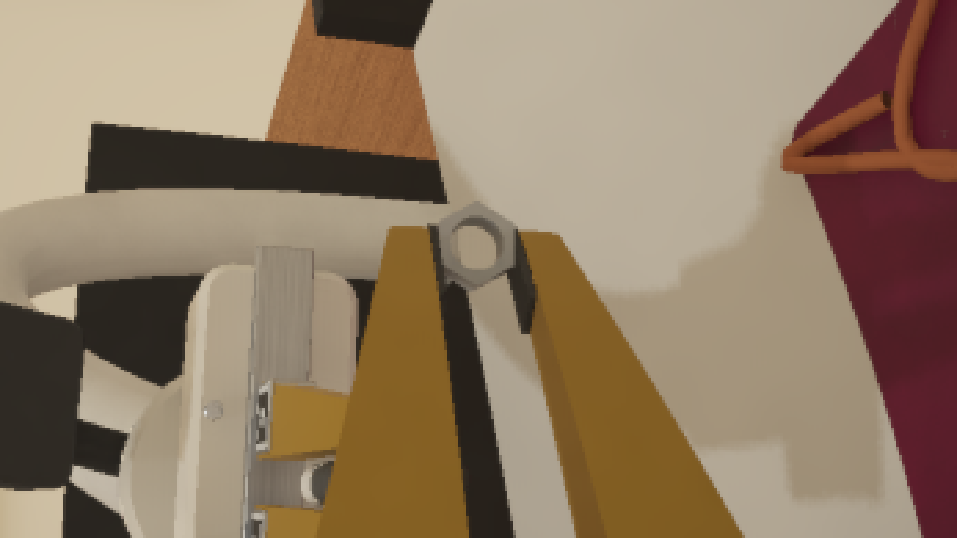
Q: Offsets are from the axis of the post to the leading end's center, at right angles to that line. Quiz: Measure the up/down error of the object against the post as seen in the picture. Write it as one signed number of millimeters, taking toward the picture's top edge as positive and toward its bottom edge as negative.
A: +26.9 mm

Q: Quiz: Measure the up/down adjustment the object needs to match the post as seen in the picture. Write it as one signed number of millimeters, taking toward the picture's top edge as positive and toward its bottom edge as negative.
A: -26.9 mm

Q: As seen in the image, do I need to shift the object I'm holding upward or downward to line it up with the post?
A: downward

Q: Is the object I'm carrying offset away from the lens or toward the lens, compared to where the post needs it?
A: It's offset away from the lens.

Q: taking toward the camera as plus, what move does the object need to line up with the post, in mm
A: +12.6 mm

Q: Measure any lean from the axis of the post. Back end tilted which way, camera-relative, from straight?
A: Toward the camera.
